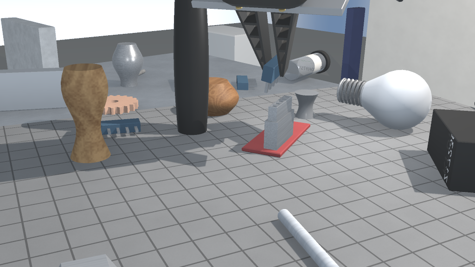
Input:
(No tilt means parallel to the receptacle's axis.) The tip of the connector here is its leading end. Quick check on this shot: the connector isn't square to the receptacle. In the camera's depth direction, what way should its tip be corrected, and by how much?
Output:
Toward the camera, 11°
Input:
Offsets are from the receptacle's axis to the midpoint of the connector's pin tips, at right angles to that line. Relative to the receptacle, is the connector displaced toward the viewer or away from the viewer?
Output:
Away from the viewer
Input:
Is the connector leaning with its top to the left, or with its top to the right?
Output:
Top to the right
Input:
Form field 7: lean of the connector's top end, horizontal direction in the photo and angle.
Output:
Right, 7°
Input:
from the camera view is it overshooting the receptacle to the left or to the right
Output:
to the left
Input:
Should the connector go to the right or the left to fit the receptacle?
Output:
It should go to the right.
